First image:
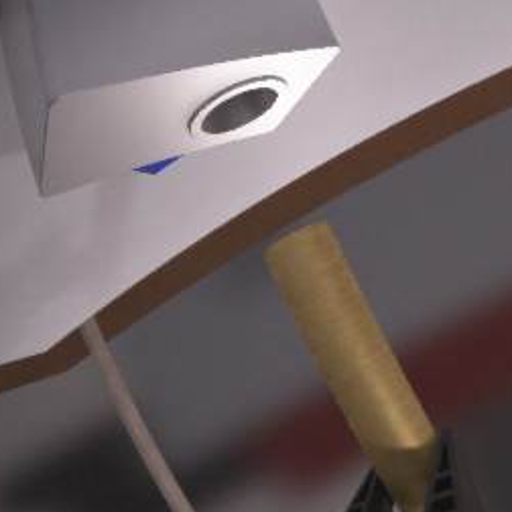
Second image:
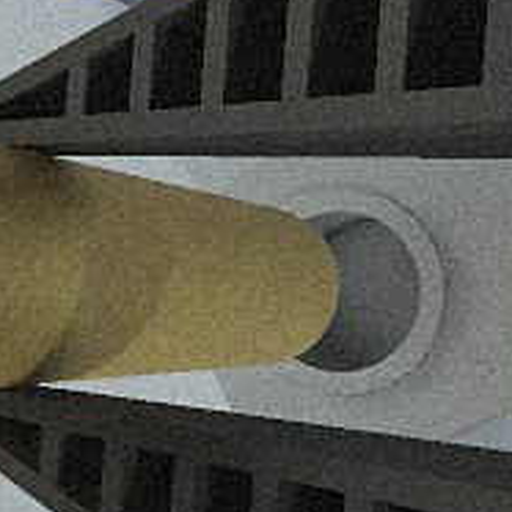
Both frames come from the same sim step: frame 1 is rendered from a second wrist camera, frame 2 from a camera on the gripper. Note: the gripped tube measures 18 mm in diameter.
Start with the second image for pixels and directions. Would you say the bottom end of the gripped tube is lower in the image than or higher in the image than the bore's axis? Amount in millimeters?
0 mm
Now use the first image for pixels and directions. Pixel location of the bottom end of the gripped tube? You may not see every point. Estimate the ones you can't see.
(295, 238)
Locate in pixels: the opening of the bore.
(239, 111)
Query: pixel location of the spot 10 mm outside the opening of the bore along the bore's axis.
(253, 144)
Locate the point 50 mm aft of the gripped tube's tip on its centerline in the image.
(387, 419)
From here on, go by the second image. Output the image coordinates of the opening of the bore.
(338, 291)
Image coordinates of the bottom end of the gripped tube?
(259, 285)
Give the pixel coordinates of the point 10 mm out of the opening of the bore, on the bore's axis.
(319, 290)
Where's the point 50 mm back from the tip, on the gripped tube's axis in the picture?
(85, 273)
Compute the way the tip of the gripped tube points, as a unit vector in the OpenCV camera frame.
[0.45, 0.04, 0.89]
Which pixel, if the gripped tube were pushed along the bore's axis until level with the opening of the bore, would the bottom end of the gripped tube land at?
(341, 291)
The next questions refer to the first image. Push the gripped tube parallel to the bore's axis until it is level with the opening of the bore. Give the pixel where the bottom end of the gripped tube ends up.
(239, 111)
